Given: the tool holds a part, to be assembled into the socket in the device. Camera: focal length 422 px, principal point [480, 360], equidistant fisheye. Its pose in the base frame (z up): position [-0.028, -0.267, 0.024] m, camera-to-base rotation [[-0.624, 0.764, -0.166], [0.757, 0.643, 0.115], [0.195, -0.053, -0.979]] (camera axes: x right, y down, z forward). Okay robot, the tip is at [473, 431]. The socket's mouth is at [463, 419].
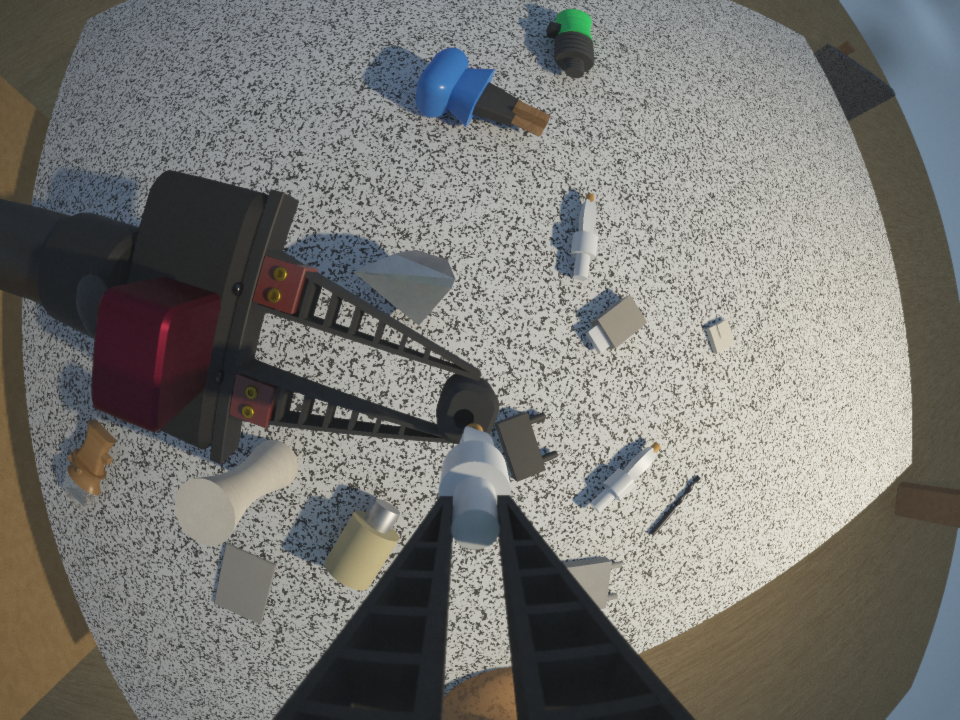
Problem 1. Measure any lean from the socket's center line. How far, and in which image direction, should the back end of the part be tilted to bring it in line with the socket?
5° to the right
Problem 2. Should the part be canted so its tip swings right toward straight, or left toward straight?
Left
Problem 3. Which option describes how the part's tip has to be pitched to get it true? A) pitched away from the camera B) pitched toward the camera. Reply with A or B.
B
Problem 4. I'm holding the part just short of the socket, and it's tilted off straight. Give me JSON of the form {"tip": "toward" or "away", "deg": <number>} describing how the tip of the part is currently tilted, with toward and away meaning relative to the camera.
{"tip": "away", "deg": 5}
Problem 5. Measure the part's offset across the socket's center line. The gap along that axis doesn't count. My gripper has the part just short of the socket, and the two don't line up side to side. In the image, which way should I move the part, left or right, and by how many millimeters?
Left, 2.2 mm
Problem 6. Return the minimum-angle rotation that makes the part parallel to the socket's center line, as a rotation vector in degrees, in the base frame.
[-6, -1, 2]
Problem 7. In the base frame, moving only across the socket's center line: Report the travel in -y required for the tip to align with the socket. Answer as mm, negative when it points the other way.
+4.9
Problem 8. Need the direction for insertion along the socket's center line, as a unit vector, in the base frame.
[-0.24, -0.11, -0.96]
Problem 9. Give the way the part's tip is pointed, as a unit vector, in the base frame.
[-0.26, 0.00, -0.96]
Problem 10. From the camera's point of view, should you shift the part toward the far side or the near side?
The near side
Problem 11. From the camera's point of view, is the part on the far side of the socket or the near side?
The far side
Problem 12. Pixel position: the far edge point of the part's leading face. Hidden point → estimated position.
[475, 440]
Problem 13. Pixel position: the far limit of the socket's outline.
[466, 428]
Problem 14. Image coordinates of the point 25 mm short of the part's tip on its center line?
[474, 458]
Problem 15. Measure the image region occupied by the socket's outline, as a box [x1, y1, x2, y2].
[453, 409, 474, 428]
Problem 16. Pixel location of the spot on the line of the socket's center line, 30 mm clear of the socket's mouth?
[472, 454]
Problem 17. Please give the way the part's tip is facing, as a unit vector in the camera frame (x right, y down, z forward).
[-0.02, -0.15, 0.99]
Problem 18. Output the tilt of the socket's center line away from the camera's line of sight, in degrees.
20
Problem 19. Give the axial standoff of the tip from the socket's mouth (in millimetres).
3.1
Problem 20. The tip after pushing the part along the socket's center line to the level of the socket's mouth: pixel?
[472, 428]
